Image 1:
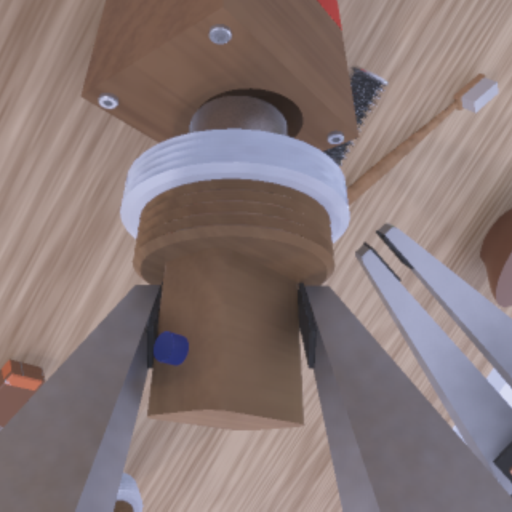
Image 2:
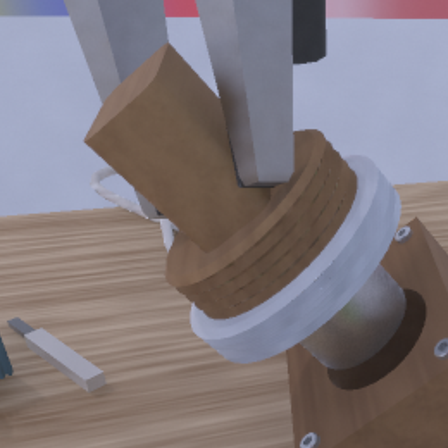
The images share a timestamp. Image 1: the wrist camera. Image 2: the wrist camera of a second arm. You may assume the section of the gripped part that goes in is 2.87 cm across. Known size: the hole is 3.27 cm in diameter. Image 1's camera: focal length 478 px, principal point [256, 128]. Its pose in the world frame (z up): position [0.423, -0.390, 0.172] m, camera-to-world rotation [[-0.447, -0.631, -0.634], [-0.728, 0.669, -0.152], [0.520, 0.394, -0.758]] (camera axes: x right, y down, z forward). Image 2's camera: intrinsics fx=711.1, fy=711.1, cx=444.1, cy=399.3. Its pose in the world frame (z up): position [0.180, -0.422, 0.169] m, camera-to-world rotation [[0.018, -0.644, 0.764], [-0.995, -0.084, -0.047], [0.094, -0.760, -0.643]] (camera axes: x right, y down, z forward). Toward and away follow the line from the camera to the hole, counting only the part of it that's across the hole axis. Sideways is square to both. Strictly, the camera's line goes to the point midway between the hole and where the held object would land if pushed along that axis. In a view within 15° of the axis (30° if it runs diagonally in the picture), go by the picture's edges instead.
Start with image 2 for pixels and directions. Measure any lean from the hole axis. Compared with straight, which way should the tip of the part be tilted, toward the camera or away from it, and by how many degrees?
Away from the camera, 2°
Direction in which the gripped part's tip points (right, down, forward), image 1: [0.00, -0.79, 0.61]
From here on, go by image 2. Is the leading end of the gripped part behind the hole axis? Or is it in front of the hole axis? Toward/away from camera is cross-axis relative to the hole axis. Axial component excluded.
Behind
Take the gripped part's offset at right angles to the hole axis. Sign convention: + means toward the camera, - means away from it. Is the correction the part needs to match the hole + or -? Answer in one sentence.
The correction is +.
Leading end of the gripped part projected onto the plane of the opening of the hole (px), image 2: [369, 333]
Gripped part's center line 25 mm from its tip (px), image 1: [236, 200]
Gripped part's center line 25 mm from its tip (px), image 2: [299, 263]
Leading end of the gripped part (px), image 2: [363, 328]
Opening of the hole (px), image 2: [375, 337]
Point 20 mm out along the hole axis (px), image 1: [249, 181]
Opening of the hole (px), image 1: [249, 123]
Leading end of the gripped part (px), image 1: [238, 125]
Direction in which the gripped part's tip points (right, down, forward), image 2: [0.55, 0.57, 0.61]
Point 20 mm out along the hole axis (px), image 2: [324, 289]
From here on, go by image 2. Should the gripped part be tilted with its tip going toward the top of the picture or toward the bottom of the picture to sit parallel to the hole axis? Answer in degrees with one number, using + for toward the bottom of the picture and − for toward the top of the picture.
-1
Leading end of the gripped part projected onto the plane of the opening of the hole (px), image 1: [238, 119]
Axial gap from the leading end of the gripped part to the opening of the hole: 2.3 mm
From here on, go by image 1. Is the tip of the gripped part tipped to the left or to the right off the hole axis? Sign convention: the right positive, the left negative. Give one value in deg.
1
